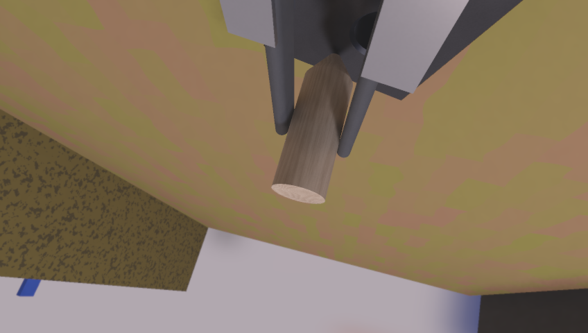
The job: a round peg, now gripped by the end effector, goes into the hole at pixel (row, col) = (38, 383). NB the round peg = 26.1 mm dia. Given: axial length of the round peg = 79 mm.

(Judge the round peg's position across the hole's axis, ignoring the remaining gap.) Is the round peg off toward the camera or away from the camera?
away from the camera
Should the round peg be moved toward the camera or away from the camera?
toward the camera
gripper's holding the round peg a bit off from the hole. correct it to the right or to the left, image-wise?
to the right
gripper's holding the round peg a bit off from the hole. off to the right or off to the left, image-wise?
to the left
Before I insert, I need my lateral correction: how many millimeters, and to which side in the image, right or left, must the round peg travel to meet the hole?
22 mm, right
